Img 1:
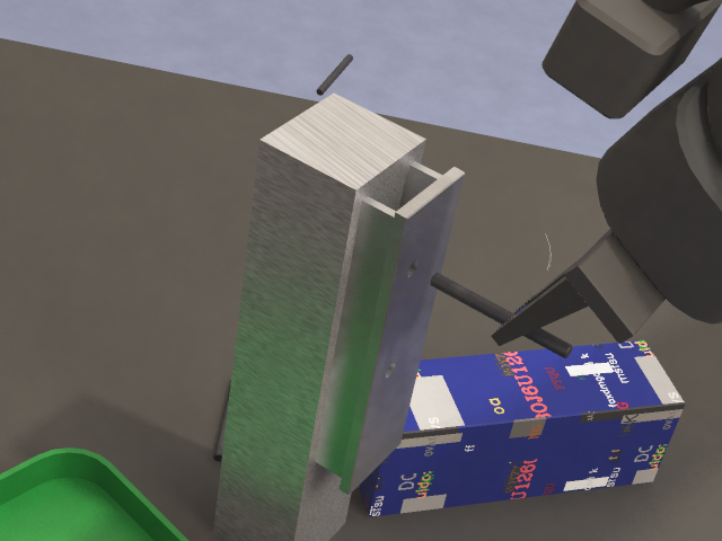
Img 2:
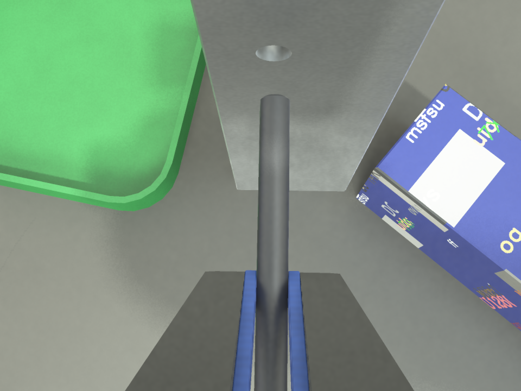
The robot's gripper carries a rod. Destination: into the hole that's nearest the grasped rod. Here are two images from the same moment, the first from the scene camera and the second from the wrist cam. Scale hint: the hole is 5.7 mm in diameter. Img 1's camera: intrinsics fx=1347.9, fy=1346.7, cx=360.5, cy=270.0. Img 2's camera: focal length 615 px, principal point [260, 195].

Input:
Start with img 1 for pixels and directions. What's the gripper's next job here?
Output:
It's lined up and straight, so guide it straight in.
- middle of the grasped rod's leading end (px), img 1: [433, 278]
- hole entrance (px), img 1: [412, 268]
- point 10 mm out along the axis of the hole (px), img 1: [439, 282]
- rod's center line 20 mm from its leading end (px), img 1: [488, 308]
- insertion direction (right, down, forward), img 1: [-0.81, -0.45, 0.37]
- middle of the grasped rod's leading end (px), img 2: [275, 98]
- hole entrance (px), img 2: [273, 53]
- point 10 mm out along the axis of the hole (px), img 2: [272, 113]
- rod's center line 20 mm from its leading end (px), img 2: [273, 226]
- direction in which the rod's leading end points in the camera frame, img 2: [0.02, -0.98, 0.21]
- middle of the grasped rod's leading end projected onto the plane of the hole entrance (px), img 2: [275, 53]
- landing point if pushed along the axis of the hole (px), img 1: [413, 267]

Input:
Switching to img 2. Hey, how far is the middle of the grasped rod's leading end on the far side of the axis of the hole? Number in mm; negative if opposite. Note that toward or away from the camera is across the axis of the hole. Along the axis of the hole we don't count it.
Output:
-0.1
